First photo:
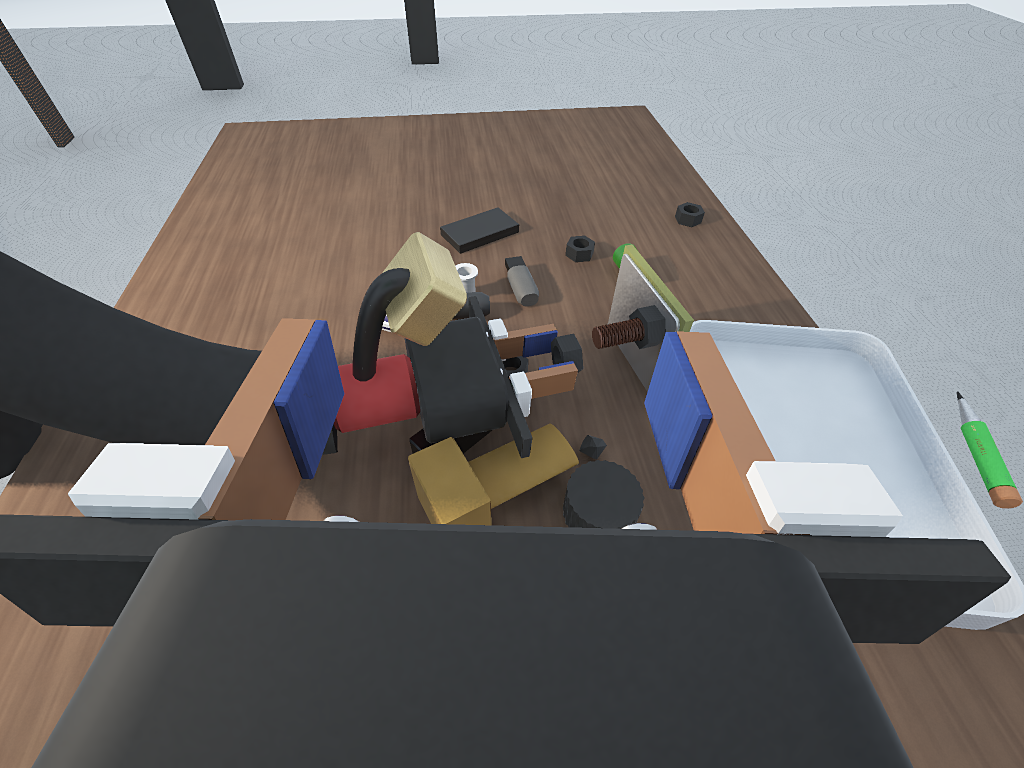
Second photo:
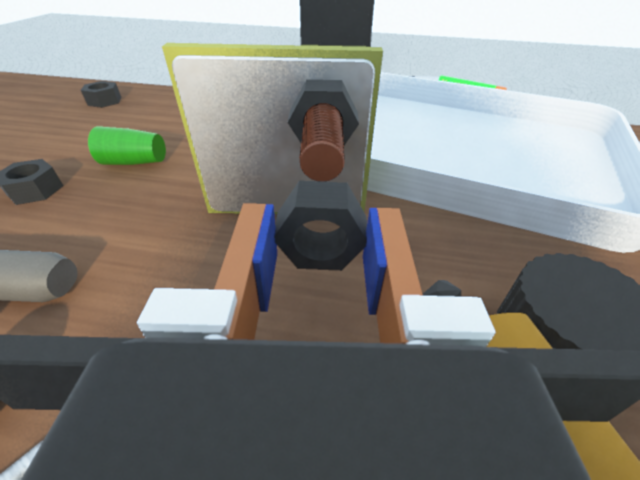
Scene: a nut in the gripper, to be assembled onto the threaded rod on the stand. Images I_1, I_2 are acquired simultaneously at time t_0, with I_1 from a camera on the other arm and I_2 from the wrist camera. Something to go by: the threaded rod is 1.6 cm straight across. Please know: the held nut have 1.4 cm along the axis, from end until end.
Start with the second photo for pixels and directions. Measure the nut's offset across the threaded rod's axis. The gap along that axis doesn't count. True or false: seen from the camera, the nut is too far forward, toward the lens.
False

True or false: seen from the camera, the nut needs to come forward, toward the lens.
True

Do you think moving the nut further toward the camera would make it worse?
No
